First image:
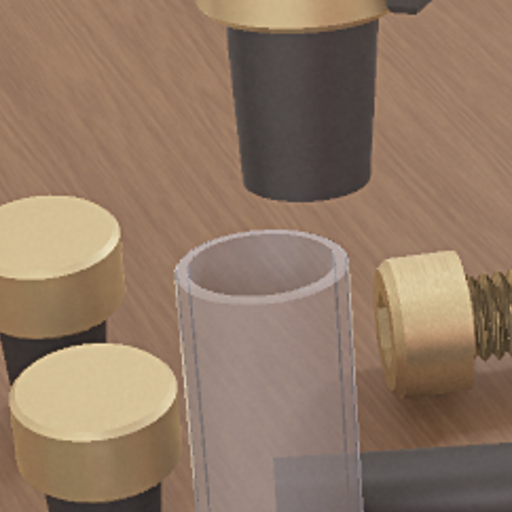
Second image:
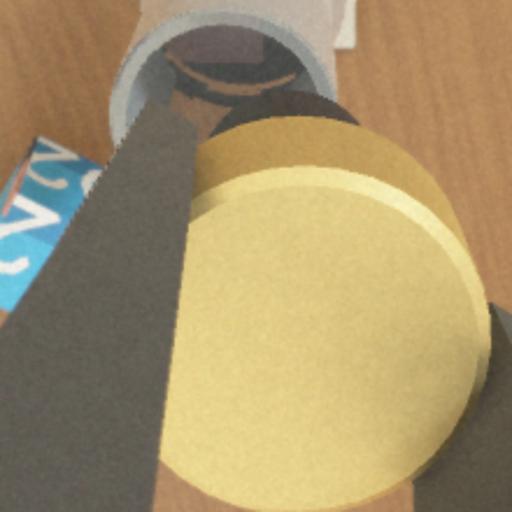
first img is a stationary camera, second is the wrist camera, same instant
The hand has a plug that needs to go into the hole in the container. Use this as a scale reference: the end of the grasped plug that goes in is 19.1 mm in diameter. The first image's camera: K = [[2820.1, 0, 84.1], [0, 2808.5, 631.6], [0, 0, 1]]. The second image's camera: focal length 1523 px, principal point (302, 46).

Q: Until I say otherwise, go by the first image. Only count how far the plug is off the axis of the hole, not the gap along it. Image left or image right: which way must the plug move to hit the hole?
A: Image left
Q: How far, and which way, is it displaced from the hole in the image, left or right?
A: 6.7 mm right
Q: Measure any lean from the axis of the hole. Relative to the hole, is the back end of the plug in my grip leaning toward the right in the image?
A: Yes
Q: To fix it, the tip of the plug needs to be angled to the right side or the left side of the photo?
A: It needs to be angled to the right side.
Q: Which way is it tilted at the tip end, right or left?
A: left
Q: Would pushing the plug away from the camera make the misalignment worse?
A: No
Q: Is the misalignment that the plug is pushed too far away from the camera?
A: No
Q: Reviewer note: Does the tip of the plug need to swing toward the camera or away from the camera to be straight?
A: The tip needs to swing 2° away from the camera.
